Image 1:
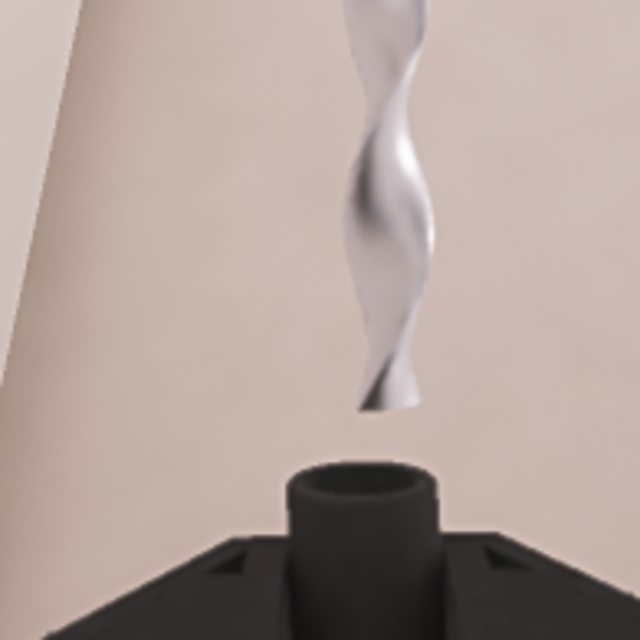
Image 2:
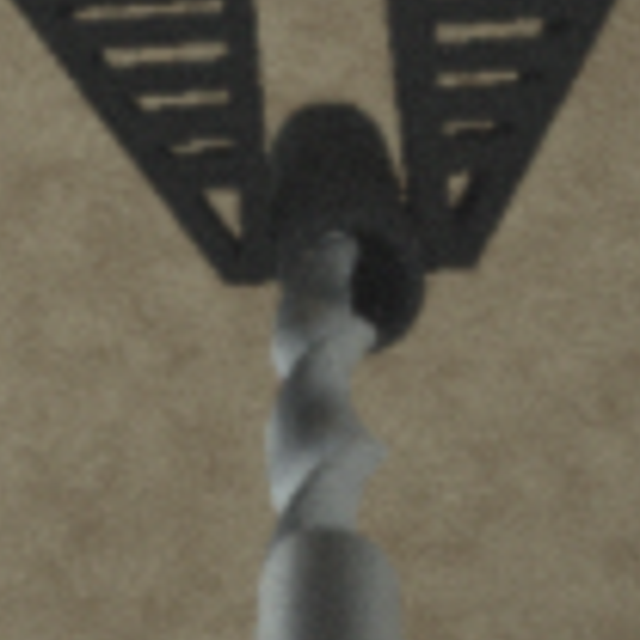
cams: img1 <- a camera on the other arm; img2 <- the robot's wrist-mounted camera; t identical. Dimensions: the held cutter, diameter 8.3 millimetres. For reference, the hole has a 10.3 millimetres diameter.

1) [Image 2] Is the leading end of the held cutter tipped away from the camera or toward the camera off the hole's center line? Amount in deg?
Away, 1°

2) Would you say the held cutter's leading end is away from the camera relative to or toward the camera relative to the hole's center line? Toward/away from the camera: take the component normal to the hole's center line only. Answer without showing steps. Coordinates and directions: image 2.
Toward

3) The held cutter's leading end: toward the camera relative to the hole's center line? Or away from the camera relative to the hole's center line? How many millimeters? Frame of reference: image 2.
Toward, 4.1 mm

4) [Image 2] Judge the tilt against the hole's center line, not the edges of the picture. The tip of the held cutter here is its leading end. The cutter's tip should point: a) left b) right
a

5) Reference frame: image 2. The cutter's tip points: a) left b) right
b
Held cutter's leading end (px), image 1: (388, 404)
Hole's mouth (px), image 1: (361, 478)
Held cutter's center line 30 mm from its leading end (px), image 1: (386, 57)
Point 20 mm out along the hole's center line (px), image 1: (350, 243)
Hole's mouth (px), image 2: (353, 285)
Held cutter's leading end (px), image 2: (324, 272)
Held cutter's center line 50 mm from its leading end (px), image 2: (328, 557)
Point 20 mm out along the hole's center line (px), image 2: (370, 378)
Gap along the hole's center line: 6.7 mm
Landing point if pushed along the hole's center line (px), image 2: (320, 245)
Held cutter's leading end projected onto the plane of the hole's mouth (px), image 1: (393, 489)

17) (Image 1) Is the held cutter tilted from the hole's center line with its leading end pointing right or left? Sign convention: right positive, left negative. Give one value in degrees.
-3

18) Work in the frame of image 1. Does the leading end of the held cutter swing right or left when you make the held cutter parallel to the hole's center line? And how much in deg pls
Right, 3°
